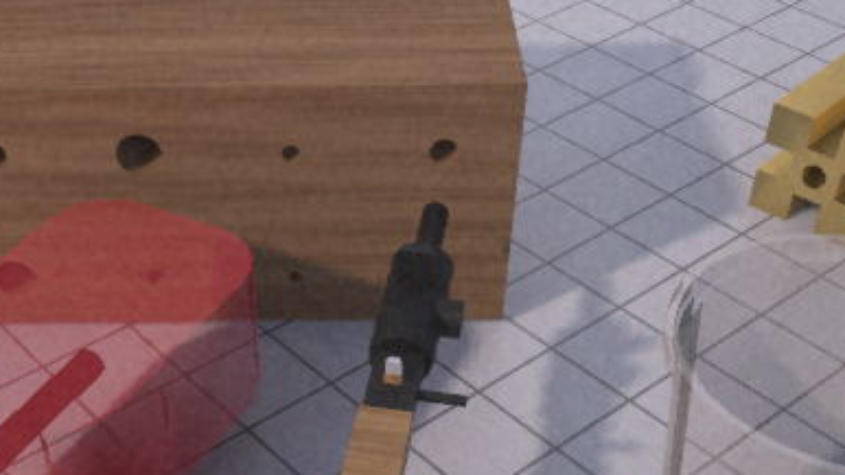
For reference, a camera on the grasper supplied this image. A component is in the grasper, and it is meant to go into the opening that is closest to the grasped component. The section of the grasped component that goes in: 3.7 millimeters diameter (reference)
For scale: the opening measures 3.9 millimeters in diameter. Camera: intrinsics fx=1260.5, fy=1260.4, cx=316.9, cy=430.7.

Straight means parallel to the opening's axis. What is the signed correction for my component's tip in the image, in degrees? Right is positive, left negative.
-12°

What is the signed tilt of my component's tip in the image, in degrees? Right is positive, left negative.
12°

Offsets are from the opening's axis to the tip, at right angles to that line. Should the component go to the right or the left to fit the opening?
It should go to the right.

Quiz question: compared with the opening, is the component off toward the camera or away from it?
Away from it

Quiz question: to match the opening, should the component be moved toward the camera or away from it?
Toward it
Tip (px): (435, 212)
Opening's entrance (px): (443, 152)
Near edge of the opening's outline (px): (442, 140)
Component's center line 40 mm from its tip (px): (387, 415)
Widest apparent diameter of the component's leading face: 27 px
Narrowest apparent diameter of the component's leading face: 21 px
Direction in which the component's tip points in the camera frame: [0.21, -0.71, 0.67]
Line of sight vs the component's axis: 37°
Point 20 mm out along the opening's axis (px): (453, 234)
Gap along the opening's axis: 9.0 mm
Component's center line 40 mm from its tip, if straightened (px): (455, 408)
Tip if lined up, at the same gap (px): (448, 187)
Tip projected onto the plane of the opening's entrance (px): (432, 176)
